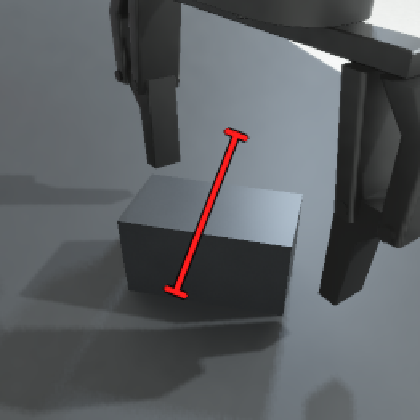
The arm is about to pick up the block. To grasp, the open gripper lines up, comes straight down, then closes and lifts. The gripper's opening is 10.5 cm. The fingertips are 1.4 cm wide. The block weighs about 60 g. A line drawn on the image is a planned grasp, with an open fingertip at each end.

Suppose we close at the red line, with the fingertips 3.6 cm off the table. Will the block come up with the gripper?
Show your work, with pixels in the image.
Open fingertips: (175, 291) and (236, 134)
Way in: clear.
Between the pads: nothing. They close 0.4 cm short of it.
Answer: No.
